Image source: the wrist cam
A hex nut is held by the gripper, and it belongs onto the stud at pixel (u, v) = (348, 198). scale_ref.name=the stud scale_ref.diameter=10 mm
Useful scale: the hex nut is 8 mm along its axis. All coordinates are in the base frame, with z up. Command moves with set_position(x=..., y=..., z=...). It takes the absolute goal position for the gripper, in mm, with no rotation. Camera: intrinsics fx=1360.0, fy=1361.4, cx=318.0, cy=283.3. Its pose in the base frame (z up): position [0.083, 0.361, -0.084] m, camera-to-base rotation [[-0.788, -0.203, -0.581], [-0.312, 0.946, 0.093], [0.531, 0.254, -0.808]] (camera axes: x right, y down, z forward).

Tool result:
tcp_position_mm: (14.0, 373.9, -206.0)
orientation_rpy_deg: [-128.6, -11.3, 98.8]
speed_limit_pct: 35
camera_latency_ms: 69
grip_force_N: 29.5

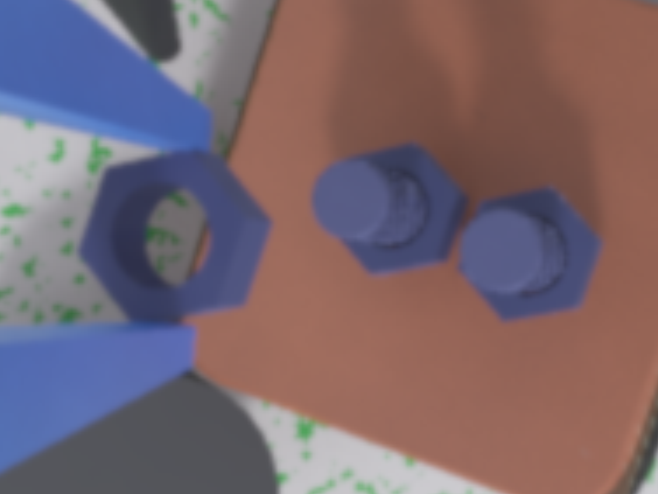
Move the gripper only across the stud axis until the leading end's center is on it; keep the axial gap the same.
set_position(x=9.1, y=365.3, z=-199.7)
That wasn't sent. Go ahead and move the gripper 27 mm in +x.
set_position(x=41.0, y=373.9, z=-206.0)
